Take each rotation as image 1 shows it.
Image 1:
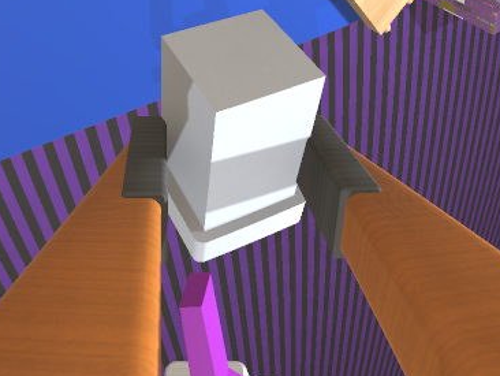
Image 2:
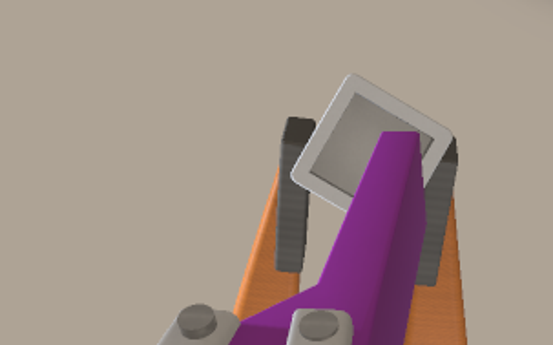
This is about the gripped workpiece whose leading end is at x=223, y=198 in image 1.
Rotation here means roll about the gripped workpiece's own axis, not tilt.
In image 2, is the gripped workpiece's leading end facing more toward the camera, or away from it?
toward

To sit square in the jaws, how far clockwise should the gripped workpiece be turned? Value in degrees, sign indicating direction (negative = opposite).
24
